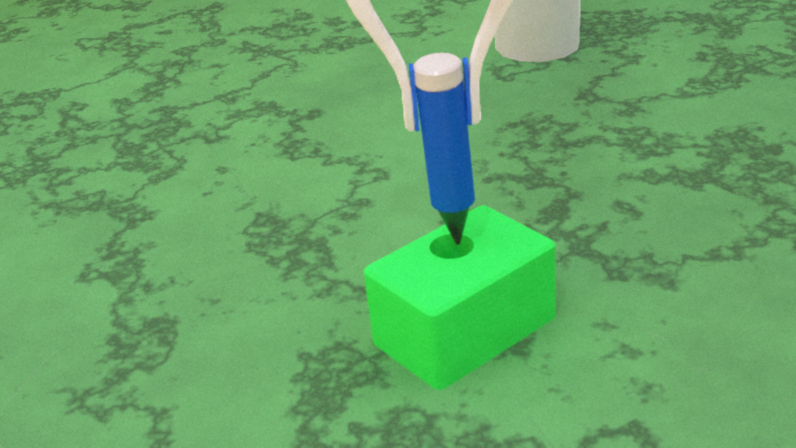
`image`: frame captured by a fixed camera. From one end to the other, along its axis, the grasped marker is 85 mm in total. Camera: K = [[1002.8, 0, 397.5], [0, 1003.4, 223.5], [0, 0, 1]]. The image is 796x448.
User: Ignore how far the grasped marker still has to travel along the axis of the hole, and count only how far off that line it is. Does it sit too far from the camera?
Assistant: Yes.
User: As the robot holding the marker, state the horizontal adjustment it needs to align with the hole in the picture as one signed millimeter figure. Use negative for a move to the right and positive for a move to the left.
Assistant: +2.7 mm
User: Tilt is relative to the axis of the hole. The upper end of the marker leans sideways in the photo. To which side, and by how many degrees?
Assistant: Left, 2°
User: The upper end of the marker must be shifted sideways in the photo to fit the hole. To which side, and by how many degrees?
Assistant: Right, 2°
